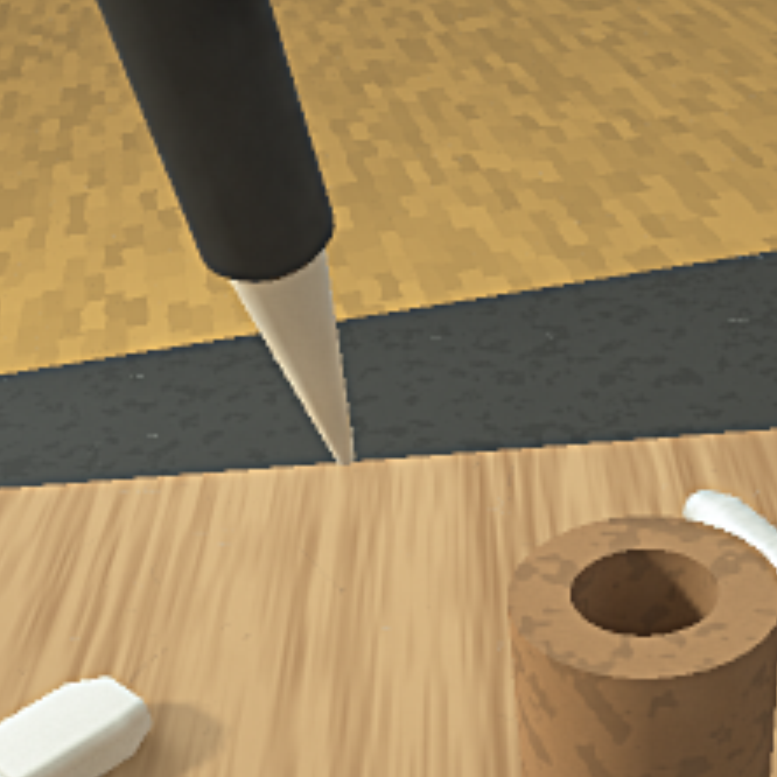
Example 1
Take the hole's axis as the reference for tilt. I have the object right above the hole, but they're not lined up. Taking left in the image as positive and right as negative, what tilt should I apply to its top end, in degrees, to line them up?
-5°

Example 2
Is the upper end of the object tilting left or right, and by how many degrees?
Left, 5 degrees

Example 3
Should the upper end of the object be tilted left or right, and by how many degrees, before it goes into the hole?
Right, 5 degrees

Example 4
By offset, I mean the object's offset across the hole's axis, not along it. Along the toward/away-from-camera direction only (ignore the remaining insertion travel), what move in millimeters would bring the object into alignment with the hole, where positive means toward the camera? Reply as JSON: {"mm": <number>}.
{"mm": 21}

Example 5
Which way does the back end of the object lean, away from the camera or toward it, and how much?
Toward the camera, 16 degrees.

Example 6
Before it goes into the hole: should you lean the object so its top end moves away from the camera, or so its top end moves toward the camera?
away

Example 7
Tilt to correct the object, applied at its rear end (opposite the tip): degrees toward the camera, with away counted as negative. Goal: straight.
-16°

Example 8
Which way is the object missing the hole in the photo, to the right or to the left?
It's missing it to the left.
